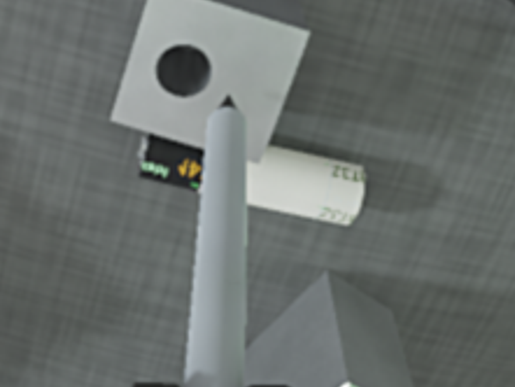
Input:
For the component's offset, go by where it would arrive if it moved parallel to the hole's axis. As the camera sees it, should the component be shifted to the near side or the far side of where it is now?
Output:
the near side

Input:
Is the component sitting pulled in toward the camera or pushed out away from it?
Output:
Pushed out away from the camera, 3.9 mm.

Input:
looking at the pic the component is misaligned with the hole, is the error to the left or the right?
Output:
to the right

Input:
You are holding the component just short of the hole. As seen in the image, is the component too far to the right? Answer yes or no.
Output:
Yes

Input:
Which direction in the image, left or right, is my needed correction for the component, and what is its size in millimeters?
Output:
Left, 11.2 mm

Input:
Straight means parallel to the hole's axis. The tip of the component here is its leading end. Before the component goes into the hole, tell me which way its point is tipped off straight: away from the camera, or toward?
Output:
Toward

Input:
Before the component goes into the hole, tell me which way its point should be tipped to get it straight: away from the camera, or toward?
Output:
Away
